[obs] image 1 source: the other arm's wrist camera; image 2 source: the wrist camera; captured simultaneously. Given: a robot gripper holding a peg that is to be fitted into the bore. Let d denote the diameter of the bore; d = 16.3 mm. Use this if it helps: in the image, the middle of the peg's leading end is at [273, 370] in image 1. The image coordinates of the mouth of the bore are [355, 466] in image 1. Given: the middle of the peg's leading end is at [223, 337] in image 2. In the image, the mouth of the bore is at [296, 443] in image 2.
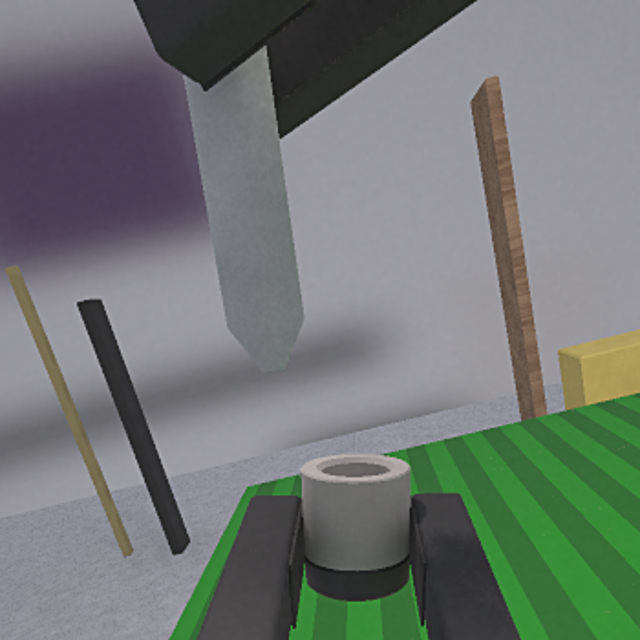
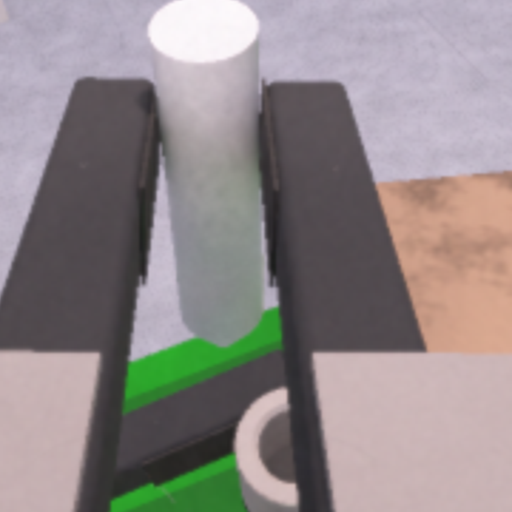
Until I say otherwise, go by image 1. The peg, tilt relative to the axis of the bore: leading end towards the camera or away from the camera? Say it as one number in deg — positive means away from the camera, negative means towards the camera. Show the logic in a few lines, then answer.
If it were straight, the peg would be seen about 84° from end-on
It's seen about 89° from end-on
Its rear end leans 89 - 84 = 5° away from the camera, so its leading end points towards the camera
=> -5
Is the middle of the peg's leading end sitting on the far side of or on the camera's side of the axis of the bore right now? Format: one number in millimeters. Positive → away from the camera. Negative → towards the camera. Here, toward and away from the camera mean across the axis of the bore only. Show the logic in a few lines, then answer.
Image 1: leading end at [273, 370], bore at [355, 466]
Image 2: leading end at [223, 337], bore at [296, 443]
Let g be the gap along the axis, d the offset away from image 1's camera, and s the offset to the right in image 1
s ≈ -17.4 mm
In image 1 it looks 20.3 mm out along the axis: 0.97 g + 0.25 d + 0.01 s = 20.3
In image 2 it looks -13.4 mm across the axis (right is positive): 0.92 d + 0.4 s = -13.4
Solving: g = 22.9 mm, d = -7.0 mm
=> -7.0
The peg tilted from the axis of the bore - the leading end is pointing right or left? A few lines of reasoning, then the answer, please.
Leading end at [273, 370]
50 mm back along its center line: [231, 103]
If it were straight, that would be at [258, 94]
The difference has a component of 28.8 px left
At about 5.4 px/mm, that's 28.8 / 5.4 = 5.3 mm
Its rear end leans asin(5.3 / 50) = 6° that way, so its leading end points right
=> right
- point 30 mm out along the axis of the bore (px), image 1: [353, 333]
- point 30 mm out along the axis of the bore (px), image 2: [293, 379]
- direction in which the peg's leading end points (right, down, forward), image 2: [0.01, 0.73, 0.69]
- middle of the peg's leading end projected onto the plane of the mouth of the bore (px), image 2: [231, 387]
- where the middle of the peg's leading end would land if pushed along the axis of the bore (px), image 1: [279, 476]
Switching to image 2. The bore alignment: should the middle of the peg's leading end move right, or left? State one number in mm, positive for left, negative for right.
-12.4
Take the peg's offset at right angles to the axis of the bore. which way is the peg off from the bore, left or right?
left
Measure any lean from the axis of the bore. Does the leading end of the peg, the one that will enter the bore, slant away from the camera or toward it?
toward
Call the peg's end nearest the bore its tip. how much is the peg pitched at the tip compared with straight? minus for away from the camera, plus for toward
+7°
